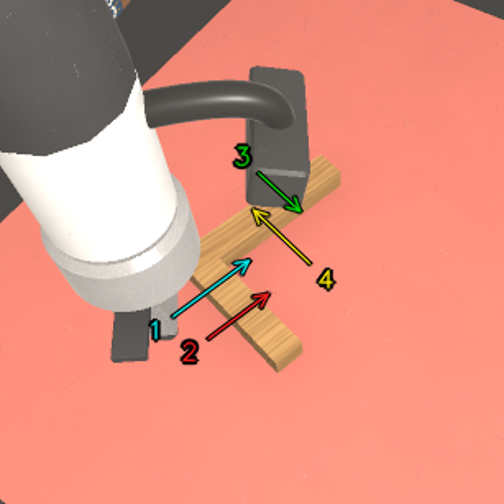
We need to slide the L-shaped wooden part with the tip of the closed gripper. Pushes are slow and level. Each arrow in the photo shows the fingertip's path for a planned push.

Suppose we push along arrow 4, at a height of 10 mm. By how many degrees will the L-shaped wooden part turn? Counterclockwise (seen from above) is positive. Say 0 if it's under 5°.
18
